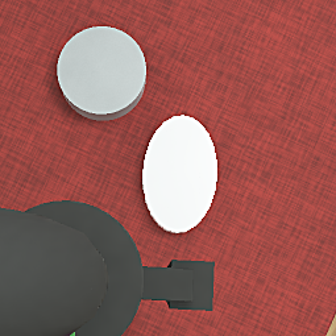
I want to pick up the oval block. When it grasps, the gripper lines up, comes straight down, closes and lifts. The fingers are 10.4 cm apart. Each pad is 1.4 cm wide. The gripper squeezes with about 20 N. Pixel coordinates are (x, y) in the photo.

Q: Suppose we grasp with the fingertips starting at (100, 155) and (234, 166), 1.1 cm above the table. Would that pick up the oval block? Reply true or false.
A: true
